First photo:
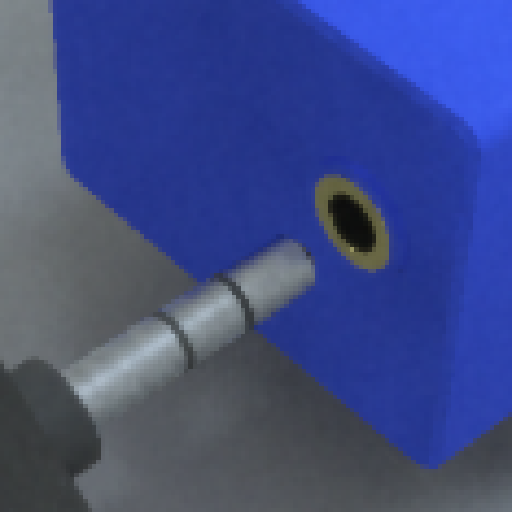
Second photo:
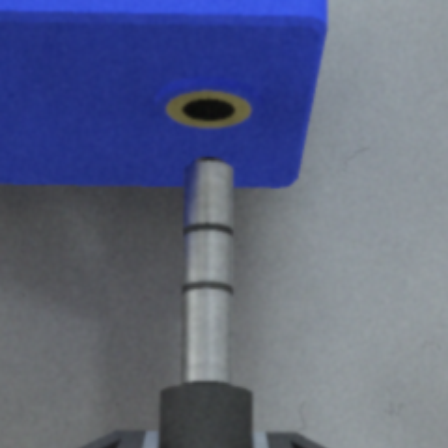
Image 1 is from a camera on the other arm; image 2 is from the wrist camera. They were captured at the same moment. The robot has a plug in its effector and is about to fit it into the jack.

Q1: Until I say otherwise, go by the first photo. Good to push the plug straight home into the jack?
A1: Yes. It's lined up and straight, so guide it straight in.
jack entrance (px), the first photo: [352, 222]
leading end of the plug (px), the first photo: [300, 258]
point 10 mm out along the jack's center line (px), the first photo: [278, 270]
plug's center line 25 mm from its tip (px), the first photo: [103, 385]
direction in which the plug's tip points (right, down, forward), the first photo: [0.73, -0.50, 0.46]
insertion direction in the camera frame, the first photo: [0.73, -0.50, 0.46]
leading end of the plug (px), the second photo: [208, 163]
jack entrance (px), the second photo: [208, 109]
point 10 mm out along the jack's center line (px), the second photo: [207, 184]
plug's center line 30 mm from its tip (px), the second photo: [206, 393]
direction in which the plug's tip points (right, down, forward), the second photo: [0.01, -0.99, 0.15]
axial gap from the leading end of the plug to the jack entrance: 7.2 mm
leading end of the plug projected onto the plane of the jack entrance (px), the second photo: [209, 110]
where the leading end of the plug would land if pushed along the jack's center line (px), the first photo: [352, 224]
